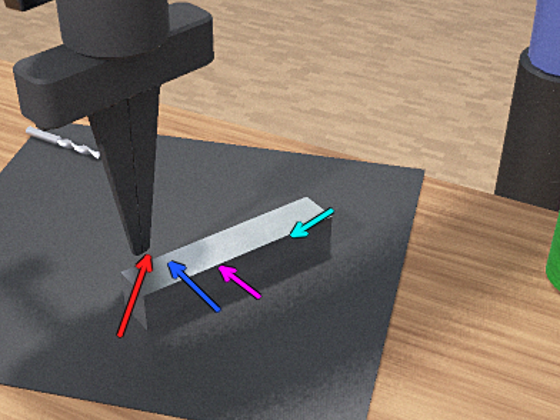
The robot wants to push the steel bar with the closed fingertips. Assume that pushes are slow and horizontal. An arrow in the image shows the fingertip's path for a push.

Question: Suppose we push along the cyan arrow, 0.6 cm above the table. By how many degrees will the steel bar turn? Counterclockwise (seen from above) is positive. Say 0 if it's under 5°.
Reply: 0
